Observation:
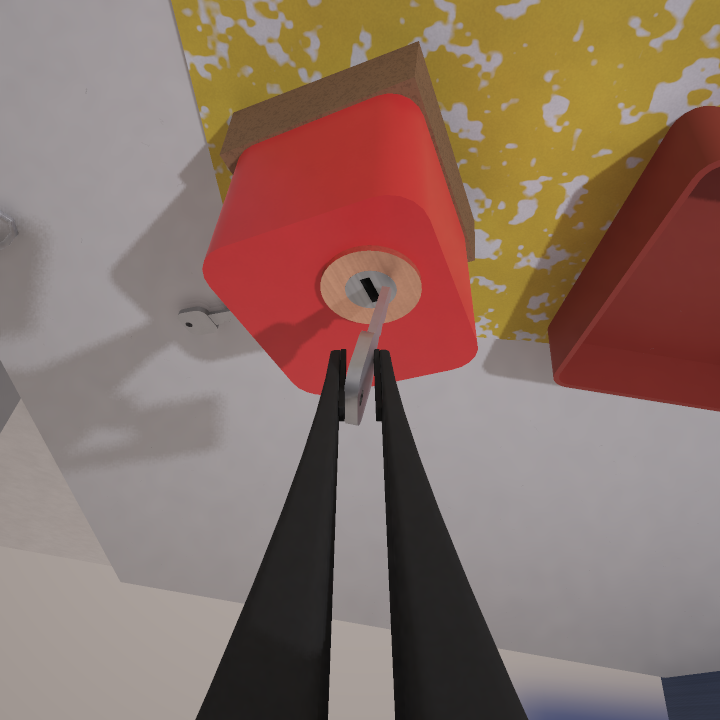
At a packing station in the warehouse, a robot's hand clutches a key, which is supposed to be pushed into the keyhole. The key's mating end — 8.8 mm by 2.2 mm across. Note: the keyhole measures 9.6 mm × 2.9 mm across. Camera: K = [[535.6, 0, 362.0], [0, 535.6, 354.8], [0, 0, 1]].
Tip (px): [387, 291]
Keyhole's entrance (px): [370, 290]
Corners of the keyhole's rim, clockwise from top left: [359, 279], [369, 277], [381, 300], [372, 302]
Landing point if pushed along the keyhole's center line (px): [387, 285]
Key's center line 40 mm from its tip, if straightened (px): [385, 413]

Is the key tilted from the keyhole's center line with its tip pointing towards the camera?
No

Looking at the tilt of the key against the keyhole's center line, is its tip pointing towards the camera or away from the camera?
Away

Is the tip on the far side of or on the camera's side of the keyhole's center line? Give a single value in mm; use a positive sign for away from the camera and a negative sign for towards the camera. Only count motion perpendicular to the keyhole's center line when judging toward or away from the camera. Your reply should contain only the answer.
-2

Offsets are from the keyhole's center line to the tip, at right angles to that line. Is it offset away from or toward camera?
Toward

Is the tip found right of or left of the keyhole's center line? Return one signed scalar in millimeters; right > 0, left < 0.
5

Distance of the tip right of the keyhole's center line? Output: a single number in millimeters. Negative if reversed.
5

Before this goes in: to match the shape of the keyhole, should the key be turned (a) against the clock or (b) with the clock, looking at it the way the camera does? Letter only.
a

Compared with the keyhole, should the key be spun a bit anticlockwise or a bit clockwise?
anticlockwise

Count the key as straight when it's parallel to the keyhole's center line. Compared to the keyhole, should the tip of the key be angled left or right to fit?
Left.
